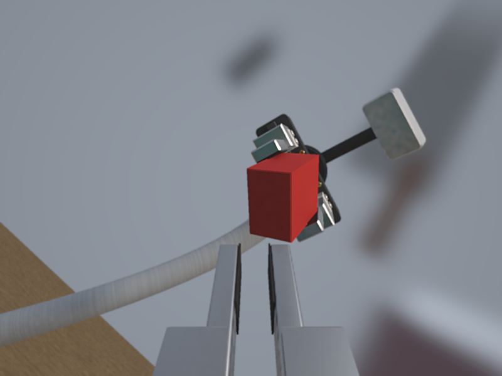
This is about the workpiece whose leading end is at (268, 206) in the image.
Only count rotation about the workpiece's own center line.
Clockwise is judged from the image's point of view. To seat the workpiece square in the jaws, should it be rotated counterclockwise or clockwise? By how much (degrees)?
Counterclockwise, 30°

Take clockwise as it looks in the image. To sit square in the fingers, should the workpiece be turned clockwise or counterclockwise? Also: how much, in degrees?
Counterclockwise, 30°

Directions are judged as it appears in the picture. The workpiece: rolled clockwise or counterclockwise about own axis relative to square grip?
Clockwise

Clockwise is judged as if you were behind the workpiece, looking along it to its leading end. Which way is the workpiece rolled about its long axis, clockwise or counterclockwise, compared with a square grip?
Counterclockwise
